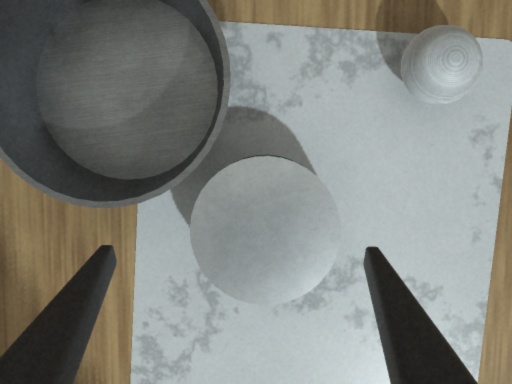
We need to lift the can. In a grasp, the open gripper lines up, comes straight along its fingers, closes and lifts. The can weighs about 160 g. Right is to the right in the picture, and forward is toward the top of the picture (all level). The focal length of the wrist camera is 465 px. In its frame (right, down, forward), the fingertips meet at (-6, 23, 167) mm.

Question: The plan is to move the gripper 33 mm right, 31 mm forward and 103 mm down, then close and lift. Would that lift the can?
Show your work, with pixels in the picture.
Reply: Open fingertips: (229, 159) and (387, 159)
Their height above the table: 26 mm
Way in: a finger hits the can at (226, 177).
Answer: No.

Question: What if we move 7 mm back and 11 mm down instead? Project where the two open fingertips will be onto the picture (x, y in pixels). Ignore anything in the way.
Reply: (124, 264) and (358, 266)

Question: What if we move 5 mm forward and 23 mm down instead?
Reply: (132, 228) and (353, 230)
